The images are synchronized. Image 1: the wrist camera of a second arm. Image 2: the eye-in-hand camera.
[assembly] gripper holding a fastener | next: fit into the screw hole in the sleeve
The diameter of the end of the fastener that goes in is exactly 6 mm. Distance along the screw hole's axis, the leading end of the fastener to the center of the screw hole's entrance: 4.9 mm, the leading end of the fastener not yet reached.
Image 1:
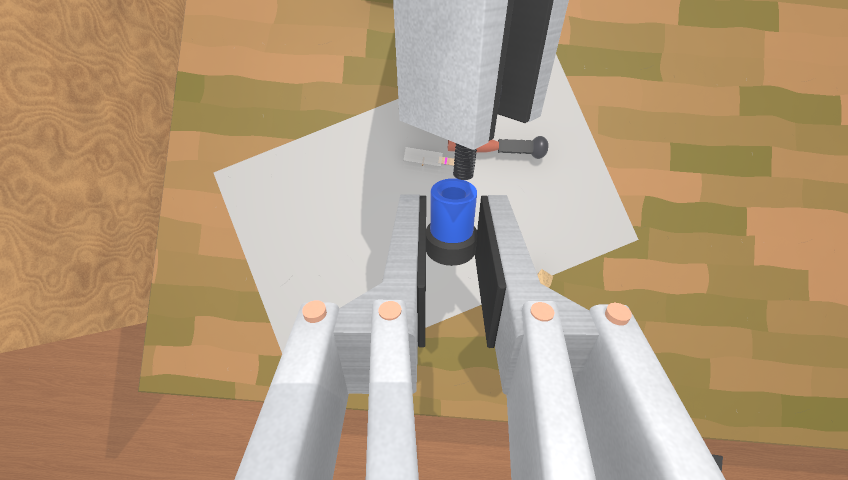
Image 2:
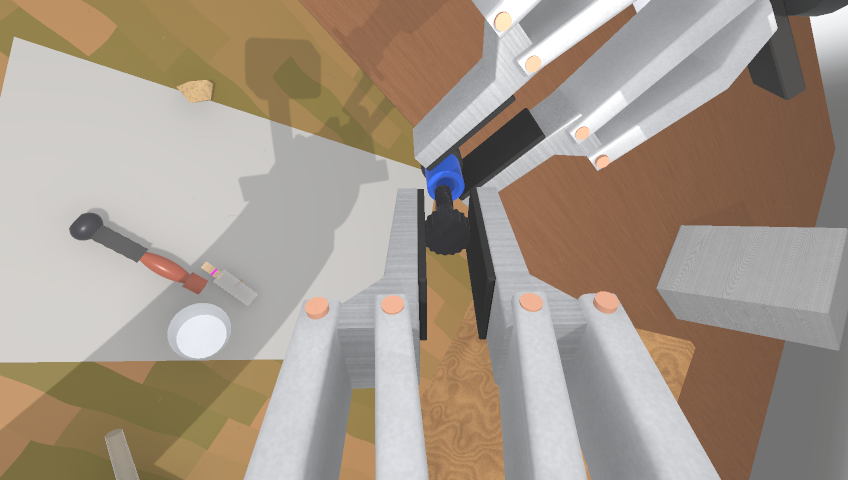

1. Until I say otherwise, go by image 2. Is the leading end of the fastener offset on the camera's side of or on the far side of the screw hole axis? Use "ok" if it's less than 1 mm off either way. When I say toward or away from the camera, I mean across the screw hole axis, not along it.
camera's side
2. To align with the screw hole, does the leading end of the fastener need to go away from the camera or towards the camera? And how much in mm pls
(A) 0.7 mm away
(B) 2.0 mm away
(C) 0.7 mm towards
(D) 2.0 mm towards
B
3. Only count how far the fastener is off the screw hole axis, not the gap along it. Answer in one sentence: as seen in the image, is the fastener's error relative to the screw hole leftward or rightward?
Its error is leftward.
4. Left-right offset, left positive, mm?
1.3 mm
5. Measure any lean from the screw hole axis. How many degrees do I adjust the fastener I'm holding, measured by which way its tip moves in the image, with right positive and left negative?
-2°
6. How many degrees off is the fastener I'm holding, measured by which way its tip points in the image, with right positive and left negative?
2°
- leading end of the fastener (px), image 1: (463, 175)
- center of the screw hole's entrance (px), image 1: (454, 189)
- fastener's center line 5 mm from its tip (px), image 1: (464, 159)
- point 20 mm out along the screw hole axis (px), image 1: (457, 124)
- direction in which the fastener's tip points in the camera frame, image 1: [-0.03, 0.78, 0.62]
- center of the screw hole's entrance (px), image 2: (445, 187)
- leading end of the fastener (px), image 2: (442, 191)
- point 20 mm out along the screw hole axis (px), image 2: (452, 221)
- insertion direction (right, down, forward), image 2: [-0.06, -0.65, 0.76]
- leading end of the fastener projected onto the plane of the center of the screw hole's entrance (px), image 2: (441, 184)
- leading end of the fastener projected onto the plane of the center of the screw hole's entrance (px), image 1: (462, 189)
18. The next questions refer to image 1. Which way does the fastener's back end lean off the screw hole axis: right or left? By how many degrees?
1 degree right
